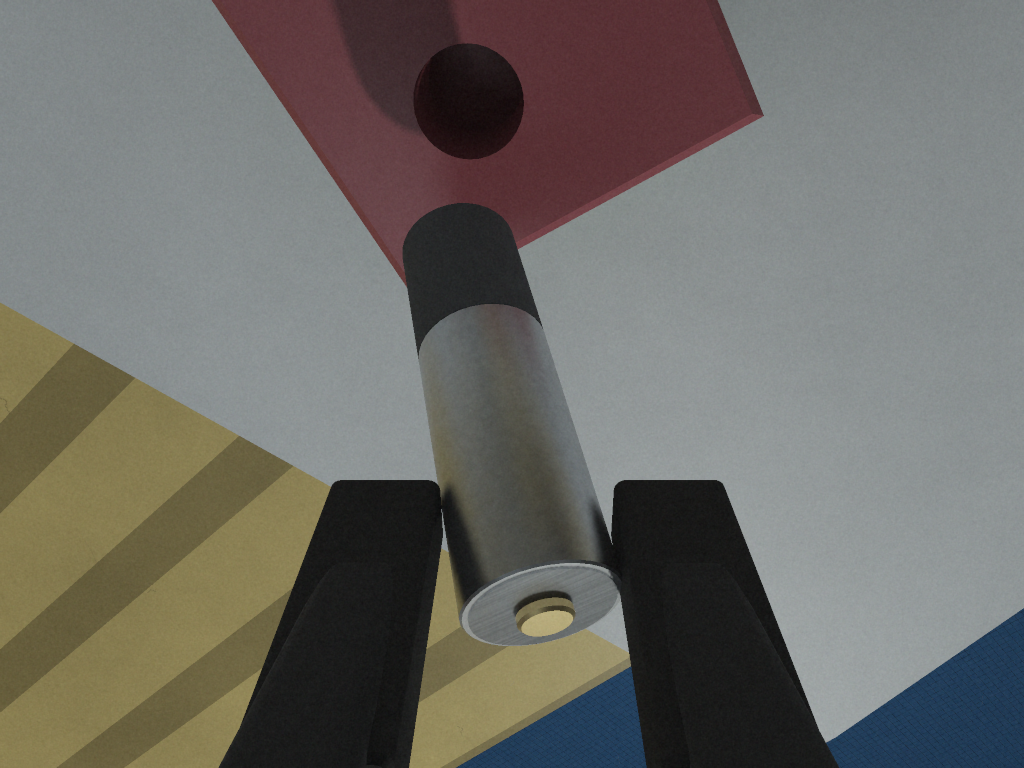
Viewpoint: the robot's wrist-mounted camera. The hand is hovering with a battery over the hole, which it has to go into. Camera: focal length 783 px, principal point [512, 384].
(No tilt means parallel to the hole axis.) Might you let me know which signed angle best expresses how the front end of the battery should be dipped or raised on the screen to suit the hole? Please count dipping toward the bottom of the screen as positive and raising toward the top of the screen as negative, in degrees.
+18°
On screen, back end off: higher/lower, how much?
Lower, 18°
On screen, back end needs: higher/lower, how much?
Higher, 18°
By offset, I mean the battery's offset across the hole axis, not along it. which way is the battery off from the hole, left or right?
left
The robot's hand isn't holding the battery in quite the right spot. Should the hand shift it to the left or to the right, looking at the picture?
It should shift it to the right.
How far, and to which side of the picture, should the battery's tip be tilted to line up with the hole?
12° to the right
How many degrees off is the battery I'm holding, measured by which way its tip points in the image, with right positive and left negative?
-12°
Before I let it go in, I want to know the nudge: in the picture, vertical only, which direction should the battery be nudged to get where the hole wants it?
Up
